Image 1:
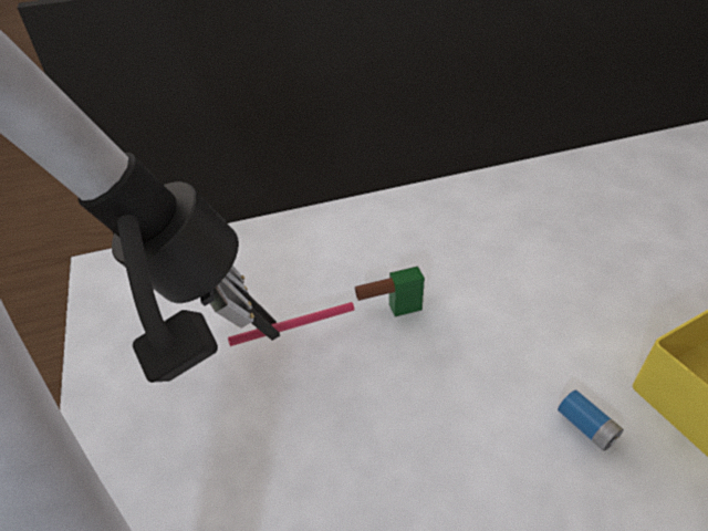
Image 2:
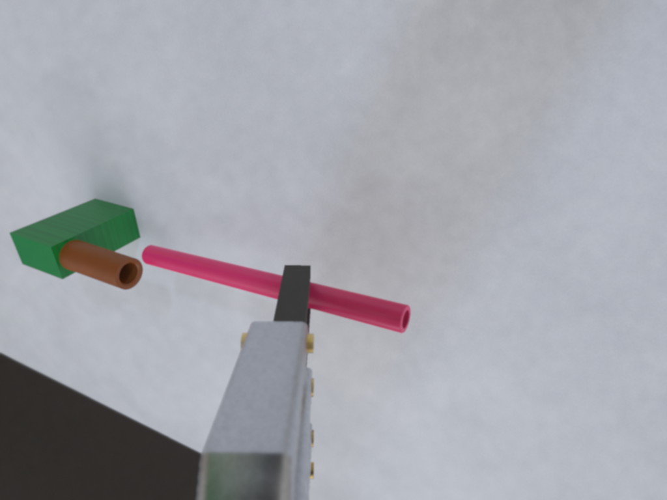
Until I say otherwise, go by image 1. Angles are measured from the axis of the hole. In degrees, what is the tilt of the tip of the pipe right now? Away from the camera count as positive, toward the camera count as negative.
+8°

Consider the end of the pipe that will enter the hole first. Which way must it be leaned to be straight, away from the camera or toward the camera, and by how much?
Toward the camera, 8°

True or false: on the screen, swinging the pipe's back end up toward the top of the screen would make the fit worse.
False

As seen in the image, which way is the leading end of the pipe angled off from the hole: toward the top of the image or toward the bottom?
top

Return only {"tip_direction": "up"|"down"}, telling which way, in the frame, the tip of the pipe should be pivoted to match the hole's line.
{"tip_direction": "down"}

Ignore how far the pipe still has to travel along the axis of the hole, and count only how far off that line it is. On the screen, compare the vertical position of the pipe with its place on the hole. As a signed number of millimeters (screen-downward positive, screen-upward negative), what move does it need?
-12 mm

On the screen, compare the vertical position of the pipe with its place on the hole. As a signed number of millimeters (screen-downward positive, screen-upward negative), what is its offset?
+12 mm
